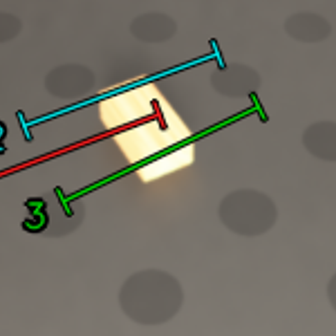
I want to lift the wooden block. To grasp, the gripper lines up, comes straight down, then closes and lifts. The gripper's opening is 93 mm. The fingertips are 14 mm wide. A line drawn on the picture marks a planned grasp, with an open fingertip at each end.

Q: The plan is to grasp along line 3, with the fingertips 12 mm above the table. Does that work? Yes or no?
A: Yes
